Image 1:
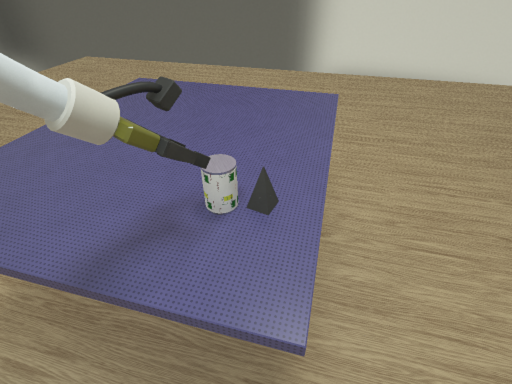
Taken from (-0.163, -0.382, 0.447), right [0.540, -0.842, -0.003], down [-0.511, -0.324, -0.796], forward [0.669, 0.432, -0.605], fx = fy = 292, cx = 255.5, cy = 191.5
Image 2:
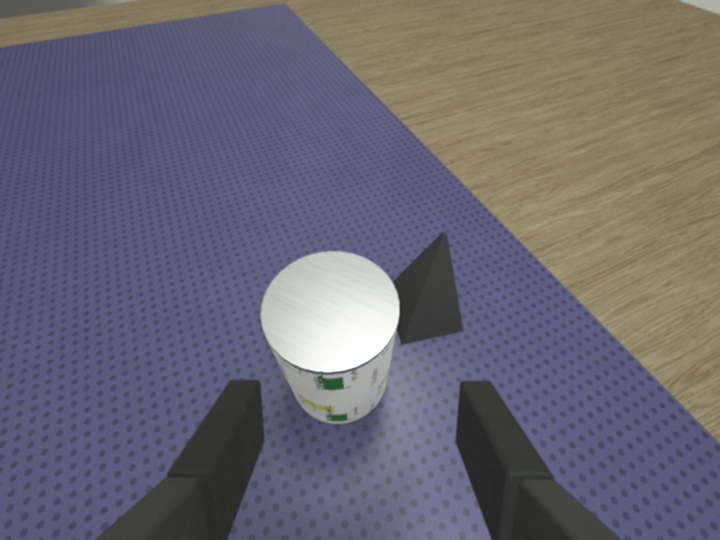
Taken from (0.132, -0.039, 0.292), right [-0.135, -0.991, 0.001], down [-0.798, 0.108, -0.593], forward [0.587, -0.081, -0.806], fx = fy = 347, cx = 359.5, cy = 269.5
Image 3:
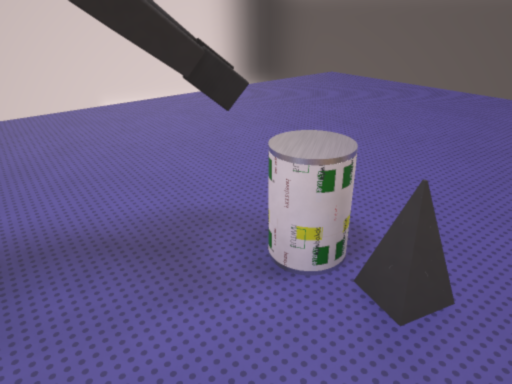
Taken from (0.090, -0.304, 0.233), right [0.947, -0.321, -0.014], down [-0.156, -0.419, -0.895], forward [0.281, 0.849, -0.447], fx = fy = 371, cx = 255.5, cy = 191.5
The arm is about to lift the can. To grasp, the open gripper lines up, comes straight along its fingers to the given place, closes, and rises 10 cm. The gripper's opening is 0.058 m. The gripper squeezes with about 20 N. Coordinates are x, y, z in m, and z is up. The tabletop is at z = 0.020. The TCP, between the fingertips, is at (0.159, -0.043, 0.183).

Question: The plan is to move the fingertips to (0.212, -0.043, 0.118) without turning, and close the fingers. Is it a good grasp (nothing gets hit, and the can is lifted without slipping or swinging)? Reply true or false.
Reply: false
